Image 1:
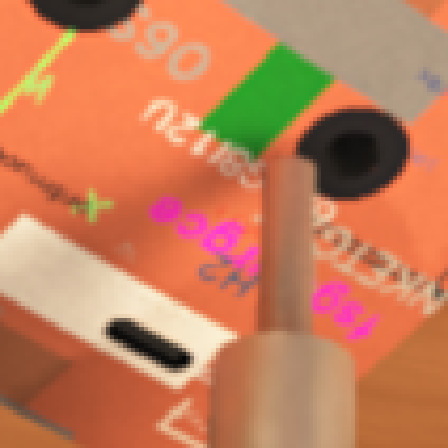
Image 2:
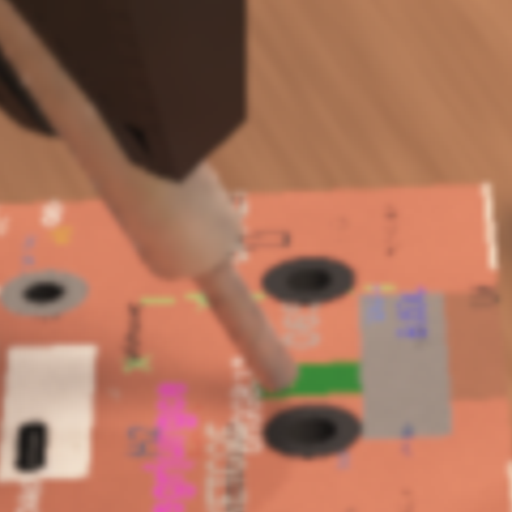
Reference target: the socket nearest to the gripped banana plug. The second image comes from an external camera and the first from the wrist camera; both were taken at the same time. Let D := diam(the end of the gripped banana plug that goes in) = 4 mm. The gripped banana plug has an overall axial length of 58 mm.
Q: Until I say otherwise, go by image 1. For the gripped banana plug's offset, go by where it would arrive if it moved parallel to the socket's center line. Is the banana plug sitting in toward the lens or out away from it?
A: in
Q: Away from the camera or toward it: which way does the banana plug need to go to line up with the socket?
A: away
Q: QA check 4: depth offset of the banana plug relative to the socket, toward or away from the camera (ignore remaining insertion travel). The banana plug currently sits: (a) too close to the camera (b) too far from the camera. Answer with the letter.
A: a
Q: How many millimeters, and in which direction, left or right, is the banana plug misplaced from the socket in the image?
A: 4.9 mm, left
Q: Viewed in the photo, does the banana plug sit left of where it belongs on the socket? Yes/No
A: Yes
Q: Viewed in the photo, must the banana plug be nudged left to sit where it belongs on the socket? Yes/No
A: No
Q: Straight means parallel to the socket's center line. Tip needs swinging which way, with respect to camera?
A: Away from the camera.
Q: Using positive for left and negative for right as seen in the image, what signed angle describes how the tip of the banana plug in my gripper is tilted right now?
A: -14°
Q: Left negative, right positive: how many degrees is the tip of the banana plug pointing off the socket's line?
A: 14°
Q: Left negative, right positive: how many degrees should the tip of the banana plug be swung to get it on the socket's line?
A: -14°
